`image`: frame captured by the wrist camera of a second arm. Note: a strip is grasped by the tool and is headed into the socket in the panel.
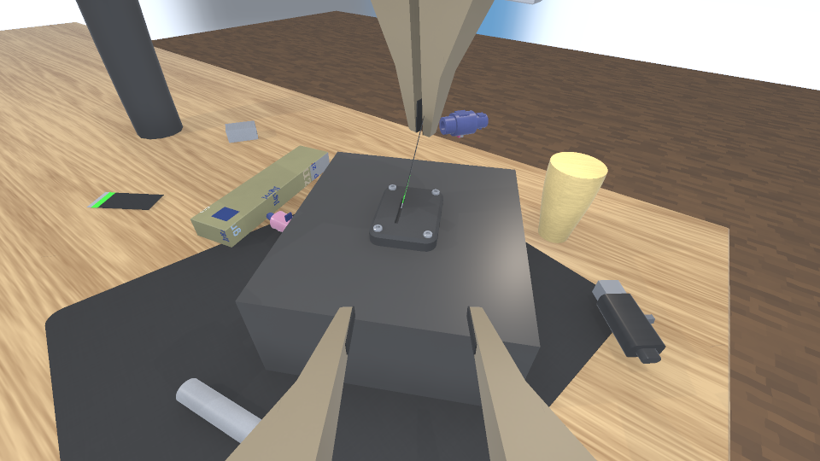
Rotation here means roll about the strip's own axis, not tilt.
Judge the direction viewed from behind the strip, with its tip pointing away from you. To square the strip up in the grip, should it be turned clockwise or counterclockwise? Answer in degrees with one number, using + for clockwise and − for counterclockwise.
+30
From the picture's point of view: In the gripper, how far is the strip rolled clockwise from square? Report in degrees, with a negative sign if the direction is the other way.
-30
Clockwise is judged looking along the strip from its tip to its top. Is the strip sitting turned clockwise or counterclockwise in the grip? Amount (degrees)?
clockwise, 30 degrees
